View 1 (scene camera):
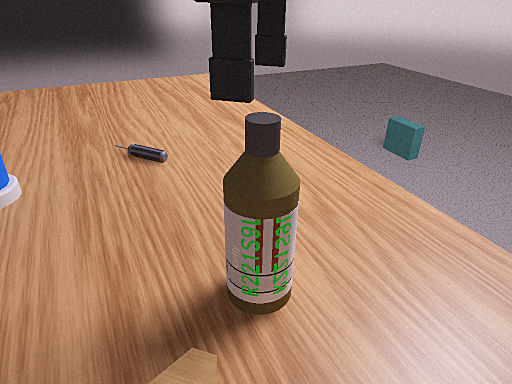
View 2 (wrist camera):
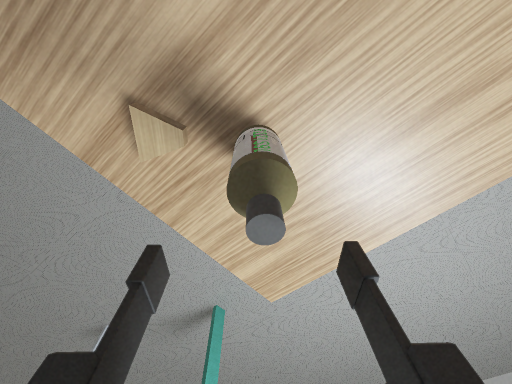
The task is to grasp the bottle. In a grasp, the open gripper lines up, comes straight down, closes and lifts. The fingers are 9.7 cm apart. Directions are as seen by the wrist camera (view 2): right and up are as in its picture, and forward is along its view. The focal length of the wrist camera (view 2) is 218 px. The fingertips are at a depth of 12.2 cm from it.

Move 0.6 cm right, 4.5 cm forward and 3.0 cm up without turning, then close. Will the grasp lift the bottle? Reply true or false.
true
